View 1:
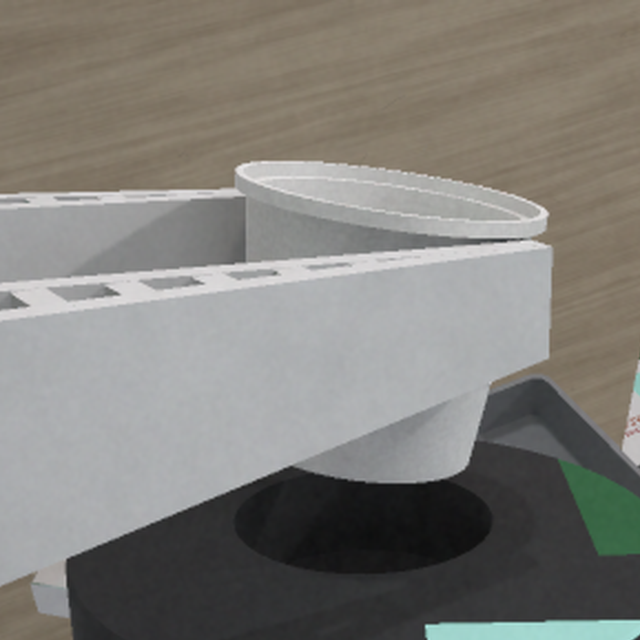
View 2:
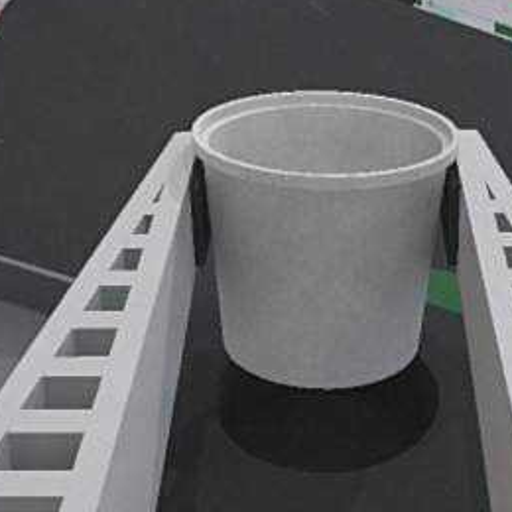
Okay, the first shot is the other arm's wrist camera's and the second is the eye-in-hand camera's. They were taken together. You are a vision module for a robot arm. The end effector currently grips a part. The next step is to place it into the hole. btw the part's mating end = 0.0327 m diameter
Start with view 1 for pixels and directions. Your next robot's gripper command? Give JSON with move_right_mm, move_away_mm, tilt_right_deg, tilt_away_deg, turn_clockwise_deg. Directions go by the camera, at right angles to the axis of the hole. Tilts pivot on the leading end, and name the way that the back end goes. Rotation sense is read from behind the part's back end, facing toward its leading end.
{"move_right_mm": 0.6, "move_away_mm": -0.5, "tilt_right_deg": -8, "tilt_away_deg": -2, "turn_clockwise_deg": 0}
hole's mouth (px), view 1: (363, 516)
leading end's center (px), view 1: (358, 442)
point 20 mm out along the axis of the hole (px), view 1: (362, 390)
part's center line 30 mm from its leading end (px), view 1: (386, 238)
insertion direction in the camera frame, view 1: [0.00, 0.91, 0.42]
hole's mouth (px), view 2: (326, 392)
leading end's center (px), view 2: (320, 337)
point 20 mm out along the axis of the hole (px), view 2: (324, 294)
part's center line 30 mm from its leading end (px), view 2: (324, 169)
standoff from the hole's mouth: 12 mm
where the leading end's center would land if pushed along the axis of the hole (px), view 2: (322, 393)
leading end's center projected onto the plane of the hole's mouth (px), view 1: (359, 515)
